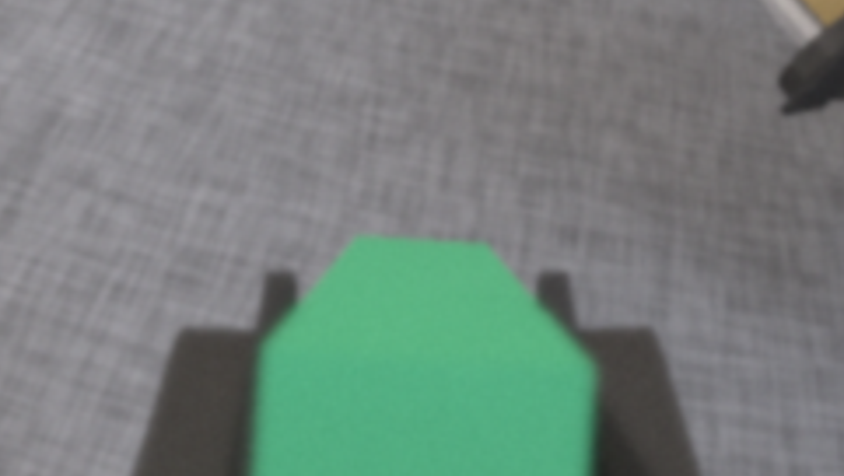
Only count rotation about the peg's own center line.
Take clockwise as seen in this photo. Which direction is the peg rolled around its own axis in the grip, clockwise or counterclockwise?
clockwise
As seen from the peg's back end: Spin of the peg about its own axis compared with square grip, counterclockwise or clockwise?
clockwise
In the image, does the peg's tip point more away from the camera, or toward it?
away
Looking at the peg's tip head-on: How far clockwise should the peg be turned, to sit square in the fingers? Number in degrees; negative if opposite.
3.8
